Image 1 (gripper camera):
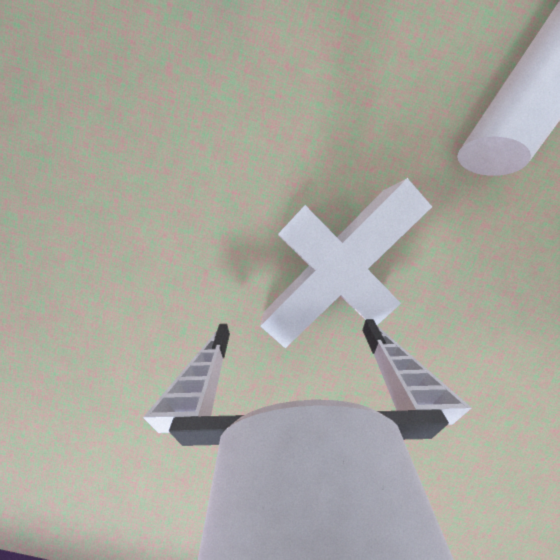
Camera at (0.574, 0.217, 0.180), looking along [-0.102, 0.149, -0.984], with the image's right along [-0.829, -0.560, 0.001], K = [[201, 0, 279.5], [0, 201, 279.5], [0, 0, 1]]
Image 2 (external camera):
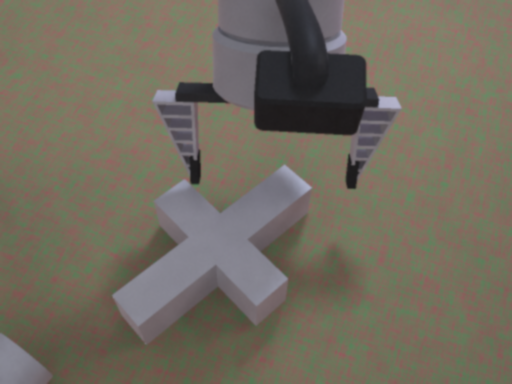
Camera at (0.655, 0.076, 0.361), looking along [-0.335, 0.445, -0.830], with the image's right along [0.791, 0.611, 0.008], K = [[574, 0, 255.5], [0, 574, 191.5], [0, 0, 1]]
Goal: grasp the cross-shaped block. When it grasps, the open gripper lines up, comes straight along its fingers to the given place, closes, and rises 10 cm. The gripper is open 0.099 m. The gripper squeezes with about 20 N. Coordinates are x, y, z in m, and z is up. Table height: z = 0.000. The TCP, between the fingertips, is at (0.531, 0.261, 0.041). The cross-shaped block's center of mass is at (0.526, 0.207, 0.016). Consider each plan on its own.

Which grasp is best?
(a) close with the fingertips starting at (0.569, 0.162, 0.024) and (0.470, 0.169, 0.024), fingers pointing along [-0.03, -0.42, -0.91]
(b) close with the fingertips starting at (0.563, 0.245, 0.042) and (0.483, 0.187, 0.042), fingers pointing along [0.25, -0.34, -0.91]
(a)

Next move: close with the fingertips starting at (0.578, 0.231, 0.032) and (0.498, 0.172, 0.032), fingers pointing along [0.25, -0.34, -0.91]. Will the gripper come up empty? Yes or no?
Yes

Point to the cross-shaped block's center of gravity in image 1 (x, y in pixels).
(335, 267)

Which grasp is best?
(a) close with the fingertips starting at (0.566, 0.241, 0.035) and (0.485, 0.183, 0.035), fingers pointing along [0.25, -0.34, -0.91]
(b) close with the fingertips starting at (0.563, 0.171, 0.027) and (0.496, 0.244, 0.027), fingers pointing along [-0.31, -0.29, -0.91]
(b)

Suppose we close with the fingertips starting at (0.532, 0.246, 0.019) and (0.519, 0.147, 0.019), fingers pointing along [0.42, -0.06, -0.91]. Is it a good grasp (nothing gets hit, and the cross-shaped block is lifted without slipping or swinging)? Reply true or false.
false

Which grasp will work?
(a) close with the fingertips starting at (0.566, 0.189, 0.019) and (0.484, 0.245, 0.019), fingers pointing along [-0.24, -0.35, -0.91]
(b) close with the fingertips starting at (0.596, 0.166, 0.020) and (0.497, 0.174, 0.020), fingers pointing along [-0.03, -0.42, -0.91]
(b)

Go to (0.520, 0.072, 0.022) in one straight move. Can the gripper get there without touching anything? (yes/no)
no

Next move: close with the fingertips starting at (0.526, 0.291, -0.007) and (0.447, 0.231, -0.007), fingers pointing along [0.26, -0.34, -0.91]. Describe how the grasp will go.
A finger hits the table on the way in.

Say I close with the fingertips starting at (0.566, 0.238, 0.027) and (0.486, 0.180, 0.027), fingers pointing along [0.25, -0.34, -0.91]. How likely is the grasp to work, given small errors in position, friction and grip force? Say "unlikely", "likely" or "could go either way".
likely
